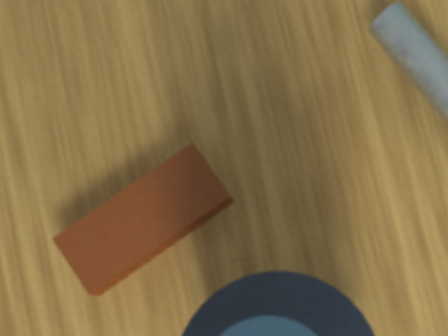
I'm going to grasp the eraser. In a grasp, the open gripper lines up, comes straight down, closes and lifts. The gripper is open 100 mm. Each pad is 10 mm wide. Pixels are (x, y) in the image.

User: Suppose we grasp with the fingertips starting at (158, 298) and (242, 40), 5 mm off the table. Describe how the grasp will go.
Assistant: It slips out as the fingers close.
